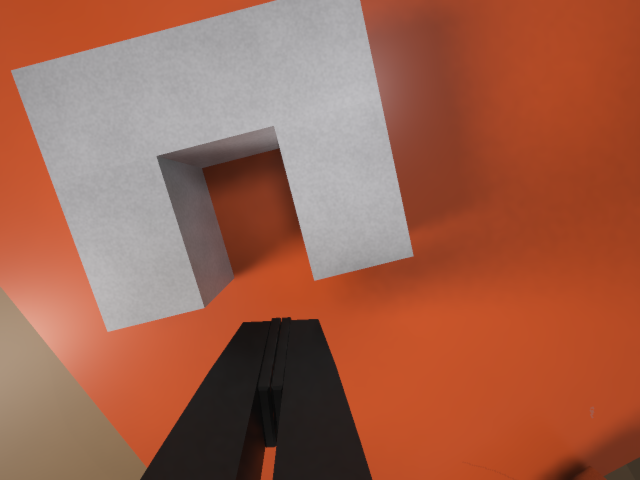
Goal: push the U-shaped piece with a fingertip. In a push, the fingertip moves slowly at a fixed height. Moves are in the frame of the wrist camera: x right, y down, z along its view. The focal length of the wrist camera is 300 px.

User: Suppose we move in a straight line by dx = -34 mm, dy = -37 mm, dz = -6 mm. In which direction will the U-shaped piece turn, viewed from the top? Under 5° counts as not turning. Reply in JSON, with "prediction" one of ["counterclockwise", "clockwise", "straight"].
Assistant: {"prediction": "clockwise"}

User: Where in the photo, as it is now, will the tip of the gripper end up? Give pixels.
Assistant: (147, 204)

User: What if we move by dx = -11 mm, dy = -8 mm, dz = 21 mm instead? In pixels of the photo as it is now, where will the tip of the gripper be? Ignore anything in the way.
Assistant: (258, 299)

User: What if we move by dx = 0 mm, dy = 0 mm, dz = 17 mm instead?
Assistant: (290, 324)

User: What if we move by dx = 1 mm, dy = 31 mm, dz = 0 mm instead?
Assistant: (285, 454)

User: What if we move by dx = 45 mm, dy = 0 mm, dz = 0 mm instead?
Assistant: (447, 342)

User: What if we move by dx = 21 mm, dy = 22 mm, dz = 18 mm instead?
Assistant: (352, 389)
